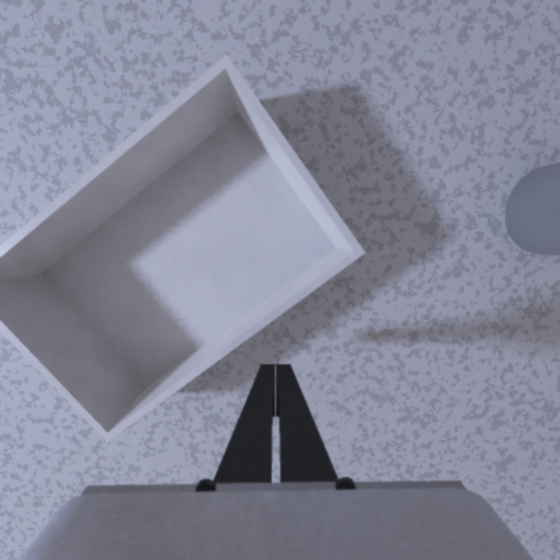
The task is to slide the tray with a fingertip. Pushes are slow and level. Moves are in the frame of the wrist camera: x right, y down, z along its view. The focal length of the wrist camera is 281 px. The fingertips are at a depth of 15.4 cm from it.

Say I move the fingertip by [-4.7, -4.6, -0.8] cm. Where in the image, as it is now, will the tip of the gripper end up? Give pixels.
[184, 286]

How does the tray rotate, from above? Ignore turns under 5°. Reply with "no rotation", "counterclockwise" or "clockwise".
no rotation
